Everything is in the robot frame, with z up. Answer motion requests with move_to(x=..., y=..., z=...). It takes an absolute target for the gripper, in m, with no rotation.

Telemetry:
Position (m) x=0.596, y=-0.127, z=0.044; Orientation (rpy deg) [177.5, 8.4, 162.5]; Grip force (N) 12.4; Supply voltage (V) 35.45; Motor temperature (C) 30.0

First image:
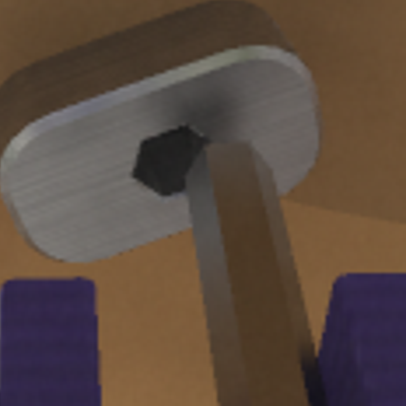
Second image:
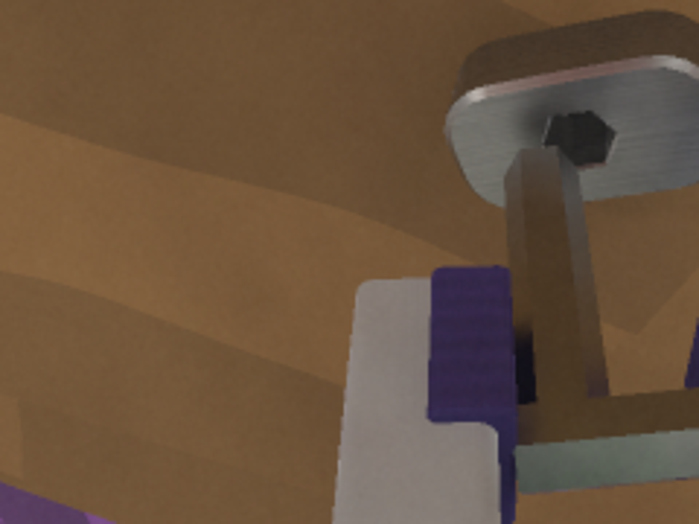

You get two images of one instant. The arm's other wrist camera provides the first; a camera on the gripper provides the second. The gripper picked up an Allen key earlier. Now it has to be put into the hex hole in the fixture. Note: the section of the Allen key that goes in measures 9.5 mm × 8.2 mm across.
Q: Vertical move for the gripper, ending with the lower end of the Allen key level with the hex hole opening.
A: move_to(x=0.596, y=-0.127, z=0.040)
